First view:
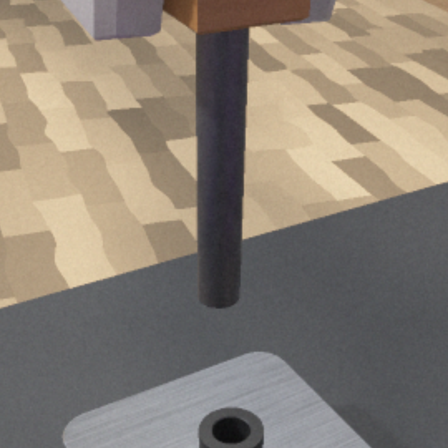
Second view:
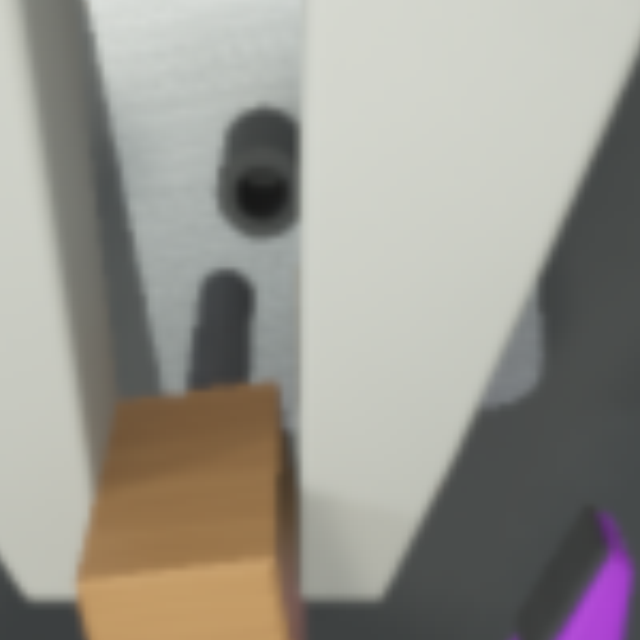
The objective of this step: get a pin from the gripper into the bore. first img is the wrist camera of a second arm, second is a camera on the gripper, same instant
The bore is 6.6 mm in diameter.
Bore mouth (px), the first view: x=231, y=429
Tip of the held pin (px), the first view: x=218, y=297
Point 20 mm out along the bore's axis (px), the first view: x=232, y=338
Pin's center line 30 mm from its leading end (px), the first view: x=221, y=99
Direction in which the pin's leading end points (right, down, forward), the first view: [-0.07, 0.77, 0.63]
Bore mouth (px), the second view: x=261, y=194
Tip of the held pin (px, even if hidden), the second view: x=226, y=293
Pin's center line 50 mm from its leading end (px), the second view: x=205, y=514
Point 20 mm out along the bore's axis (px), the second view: x=259, y=240
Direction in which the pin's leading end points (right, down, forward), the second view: [0.00, -0.51, 0.86]
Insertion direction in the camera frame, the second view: [-0.01, -0.47, 0.88]
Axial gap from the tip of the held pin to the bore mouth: 30.5 mm
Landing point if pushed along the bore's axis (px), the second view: x=235, y=216
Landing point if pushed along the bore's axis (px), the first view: x=219, y=445
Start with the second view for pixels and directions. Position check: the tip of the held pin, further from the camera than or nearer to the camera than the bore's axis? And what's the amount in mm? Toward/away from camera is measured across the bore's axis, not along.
Further, 3.1 mm
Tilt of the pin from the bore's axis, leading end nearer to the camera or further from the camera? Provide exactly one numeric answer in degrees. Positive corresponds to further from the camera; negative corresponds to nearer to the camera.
-2.7
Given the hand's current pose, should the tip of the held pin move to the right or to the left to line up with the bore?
Right
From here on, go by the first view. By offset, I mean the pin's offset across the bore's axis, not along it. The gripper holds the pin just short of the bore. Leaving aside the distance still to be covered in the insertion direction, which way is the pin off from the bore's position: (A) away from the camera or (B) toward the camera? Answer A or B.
B
